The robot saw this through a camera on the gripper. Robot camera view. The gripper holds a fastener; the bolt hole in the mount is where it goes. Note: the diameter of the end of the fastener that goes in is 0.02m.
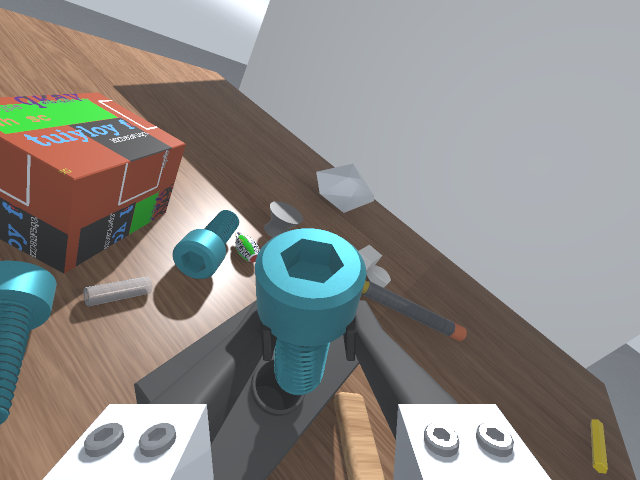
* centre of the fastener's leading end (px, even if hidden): (298, 371)
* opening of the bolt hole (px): (280, 383)
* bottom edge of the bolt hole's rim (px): (277, 409)
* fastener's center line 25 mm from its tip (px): (302, 338)
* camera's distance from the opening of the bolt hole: 14.6 cm
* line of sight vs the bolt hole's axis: 24.1°
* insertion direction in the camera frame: [-0.33, 0.67, 0.66]
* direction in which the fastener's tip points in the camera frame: [-0.10, 0.75, 0.65]

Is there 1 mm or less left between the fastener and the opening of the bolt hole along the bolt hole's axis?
no
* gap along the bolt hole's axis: 0.0082 m
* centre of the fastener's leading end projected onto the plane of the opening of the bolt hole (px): (293, 379)

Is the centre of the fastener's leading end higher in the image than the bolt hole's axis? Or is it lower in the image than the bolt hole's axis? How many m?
higher, 0.0023 m

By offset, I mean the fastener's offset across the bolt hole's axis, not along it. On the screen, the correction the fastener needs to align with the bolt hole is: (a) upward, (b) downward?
(b) downward

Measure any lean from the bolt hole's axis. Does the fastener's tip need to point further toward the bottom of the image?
No

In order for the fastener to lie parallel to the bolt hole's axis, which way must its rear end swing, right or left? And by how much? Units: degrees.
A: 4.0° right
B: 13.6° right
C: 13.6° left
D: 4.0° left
B

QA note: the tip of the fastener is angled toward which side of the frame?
Right
